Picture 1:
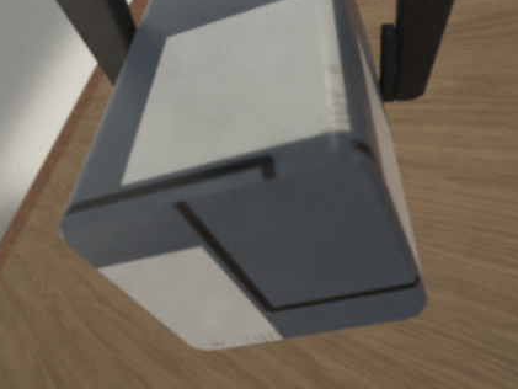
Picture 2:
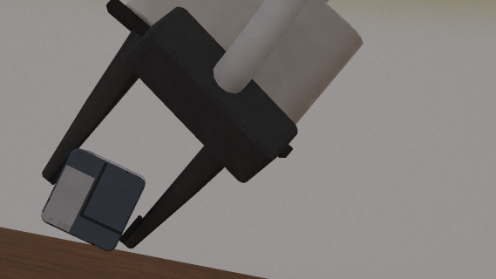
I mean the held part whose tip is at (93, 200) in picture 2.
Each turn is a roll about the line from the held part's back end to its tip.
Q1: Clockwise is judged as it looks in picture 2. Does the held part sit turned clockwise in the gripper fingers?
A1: no

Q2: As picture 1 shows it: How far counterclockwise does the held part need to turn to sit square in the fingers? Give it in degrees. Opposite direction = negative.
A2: -15

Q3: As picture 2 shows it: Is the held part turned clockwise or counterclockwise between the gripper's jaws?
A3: counterclockwise
